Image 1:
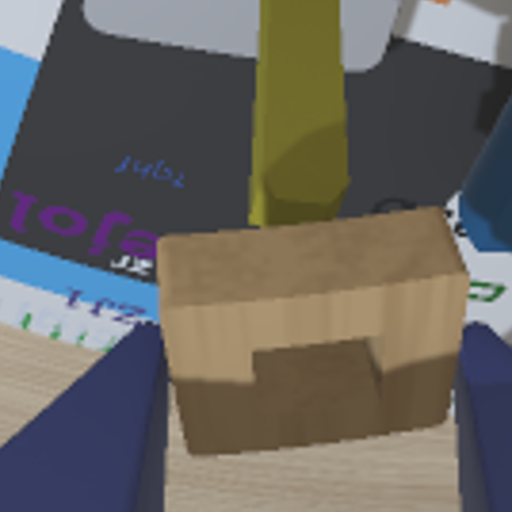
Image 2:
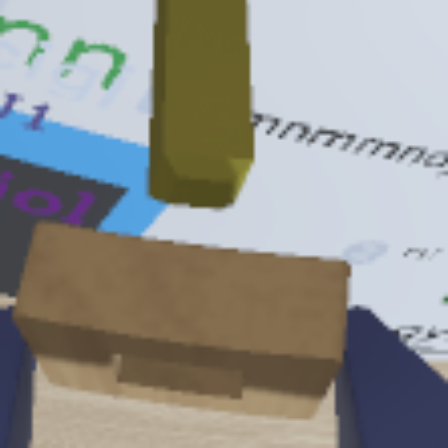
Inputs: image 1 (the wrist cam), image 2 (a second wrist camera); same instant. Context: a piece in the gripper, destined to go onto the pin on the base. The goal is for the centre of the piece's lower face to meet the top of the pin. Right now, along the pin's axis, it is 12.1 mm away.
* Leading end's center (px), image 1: (304, 309)
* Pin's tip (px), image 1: (297, 216)
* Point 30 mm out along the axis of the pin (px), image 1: (297, 458)
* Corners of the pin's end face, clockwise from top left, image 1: (276, 198), (329, 204), (318, 234), (267, 228)
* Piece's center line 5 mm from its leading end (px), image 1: (311, 345)
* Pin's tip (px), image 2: (199, 193)
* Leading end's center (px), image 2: (192, 291)
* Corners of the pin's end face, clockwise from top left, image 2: (177, 176), (233, 182), (220, 209), (166, 204)
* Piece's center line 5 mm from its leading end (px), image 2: (184, 337)
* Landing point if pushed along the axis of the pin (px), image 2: (192, 190)
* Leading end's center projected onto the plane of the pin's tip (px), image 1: (304, 220)
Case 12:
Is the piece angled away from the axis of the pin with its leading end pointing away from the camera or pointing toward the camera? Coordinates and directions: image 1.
Away
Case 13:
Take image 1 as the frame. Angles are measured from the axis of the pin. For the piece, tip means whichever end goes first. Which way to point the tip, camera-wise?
Toward the camera.
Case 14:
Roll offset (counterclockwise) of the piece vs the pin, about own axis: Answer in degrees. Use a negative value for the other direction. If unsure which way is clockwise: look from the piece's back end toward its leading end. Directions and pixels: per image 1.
+11
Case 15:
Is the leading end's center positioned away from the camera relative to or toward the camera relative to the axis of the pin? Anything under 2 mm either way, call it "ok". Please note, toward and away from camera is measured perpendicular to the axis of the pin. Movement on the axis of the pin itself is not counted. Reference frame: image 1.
ok
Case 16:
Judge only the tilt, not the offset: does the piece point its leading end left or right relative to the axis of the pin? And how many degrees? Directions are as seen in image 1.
Left, 8°
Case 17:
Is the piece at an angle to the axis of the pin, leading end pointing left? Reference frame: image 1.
Yes
